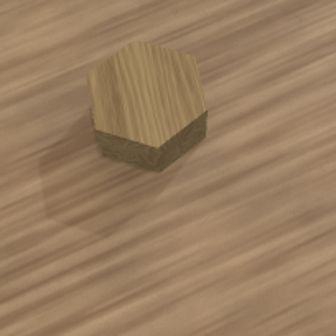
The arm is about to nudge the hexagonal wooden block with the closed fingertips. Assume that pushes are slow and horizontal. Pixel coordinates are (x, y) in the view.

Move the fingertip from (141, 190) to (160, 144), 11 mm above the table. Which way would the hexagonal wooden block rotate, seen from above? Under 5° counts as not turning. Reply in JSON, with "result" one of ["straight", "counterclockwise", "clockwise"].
{"result": "counterclockwise"}
